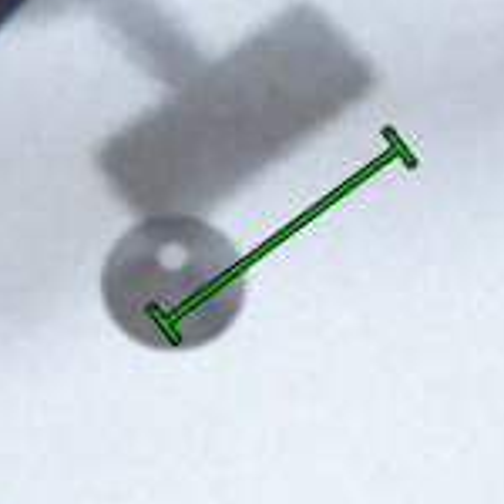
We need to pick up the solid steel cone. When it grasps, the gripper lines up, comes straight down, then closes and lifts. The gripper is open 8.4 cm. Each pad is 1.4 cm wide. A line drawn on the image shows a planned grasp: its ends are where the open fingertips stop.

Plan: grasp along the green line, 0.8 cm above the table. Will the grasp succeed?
No
